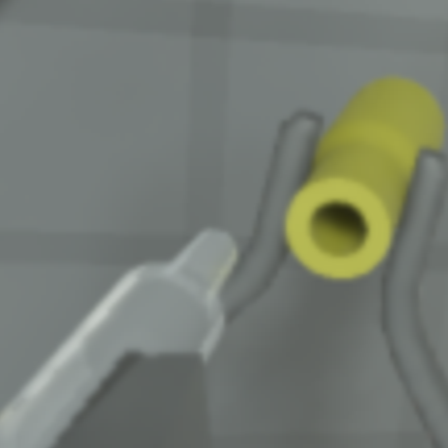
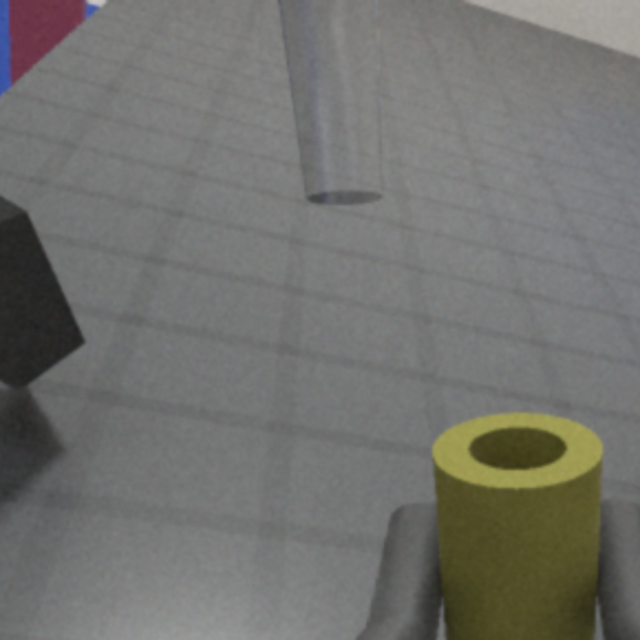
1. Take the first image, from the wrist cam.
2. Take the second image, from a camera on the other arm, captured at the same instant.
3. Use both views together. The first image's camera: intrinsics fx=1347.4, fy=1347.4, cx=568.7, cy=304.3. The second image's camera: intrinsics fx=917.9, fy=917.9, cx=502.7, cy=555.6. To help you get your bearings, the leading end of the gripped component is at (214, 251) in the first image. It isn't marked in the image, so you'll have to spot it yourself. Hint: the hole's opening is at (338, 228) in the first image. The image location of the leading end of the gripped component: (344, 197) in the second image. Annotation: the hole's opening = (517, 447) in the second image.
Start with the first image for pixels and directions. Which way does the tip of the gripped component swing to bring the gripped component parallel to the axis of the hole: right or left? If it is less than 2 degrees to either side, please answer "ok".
ok
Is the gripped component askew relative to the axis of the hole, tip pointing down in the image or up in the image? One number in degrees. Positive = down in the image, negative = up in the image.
0
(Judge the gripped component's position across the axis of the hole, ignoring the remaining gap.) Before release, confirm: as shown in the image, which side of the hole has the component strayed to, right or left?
Left
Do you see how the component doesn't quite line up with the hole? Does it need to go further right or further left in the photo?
It needs to go further right.
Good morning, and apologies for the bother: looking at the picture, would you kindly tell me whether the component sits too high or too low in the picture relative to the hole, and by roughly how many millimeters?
Too high, by 2.9 mm
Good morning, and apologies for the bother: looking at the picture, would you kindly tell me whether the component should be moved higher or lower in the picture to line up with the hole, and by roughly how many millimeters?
Lower, by 2.9 mm
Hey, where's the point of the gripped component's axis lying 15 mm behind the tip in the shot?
(180, 298)
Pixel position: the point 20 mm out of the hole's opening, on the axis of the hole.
(308, 284)
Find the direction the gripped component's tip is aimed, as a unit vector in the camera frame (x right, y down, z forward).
[-0.02, -0.34, 0.94]
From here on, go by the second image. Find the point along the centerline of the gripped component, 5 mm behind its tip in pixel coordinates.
(337, 109)
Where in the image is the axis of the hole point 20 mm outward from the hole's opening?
(513, 153)
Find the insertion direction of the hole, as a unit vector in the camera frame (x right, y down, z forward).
[0.02, 0.84, 0.54]
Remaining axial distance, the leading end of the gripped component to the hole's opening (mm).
17.7 mm
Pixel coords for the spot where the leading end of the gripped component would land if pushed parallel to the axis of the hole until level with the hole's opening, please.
(372, 451)
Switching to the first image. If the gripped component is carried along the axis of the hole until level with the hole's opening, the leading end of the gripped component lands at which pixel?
(251, 205)
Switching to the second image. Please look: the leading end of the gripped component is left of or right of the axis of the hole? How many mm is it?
10.6 mm left
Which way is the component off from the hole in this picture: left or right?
left
